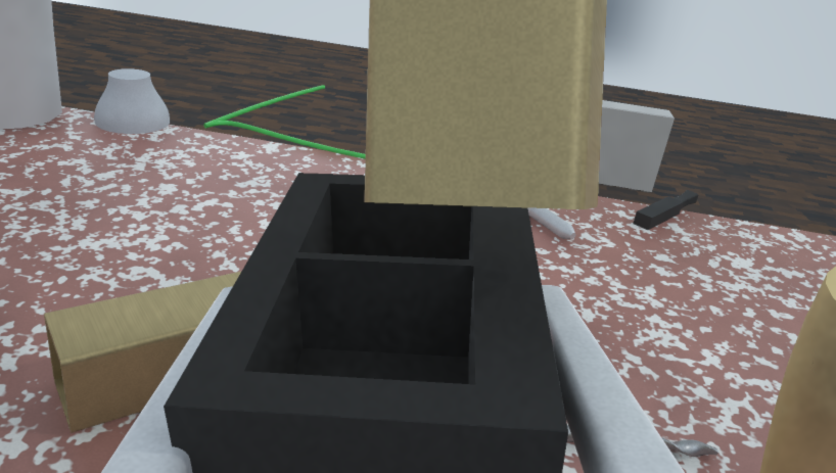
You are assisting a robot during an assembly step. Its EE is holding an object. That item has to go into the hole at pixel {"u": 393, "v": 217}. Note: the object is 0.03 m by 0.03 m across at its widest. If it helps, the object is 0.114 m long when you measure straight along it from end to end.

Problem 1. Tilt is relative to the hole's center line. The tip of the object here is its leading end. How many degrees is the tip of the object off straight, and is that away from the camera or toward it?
24°, toward the camera
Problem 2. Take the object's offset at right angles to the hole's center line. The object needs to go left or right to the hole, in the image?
Left
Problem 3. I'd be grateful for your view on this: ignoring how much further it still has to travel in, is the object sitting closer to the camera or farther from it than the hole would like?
closer
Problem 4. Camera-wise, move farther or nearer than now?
Farther
